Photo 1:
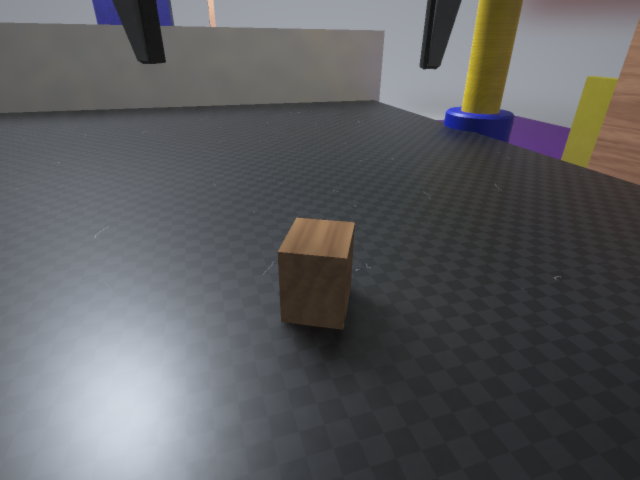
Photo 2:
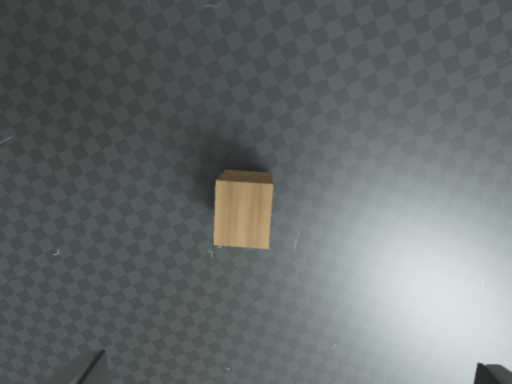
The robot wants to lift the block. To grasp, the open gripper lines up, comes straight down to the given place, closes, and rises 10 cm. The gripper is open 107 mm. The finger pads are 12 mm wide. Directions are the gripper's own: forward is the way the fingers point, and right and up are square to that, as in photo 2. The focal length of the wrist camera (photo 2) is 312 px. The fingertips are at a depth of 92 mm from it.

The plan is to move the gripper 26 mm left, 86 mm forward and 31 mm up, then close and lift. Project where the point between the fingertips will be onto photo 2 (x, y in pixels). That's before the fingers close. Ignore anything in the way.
[230, 198]

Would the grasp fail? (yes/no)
no
